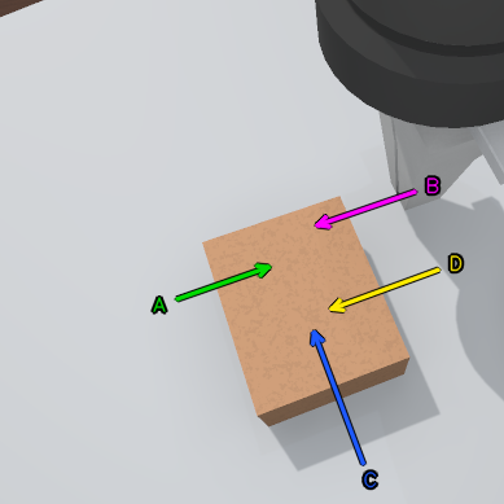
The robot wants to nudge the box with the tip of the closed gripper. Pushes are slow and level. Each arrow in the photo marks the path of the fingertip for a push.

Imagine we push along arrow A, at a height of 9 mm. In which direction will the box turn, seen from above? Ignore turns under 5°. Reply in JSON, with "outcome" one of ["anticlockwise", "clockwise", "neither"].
{"outcome": "clockwise"}
